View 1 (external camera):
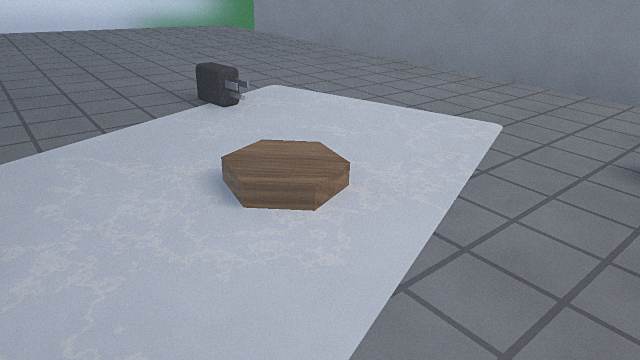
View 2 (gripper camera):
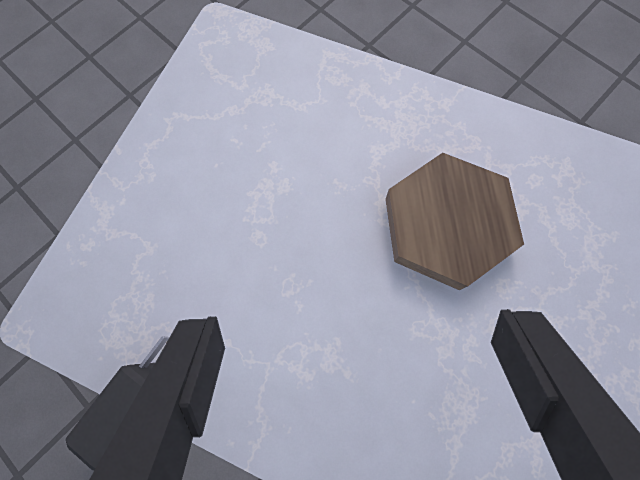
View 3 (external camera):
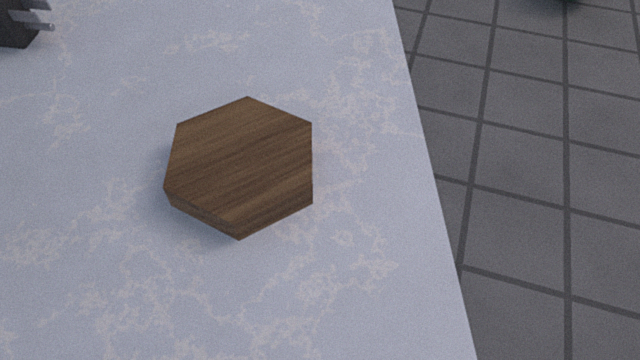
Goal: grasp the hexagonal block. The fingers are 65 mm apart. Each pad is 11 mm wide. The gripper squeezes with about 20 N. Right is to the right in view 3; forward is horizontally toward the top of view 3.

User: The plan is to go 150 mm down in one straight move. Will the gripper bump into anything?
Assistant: Yes
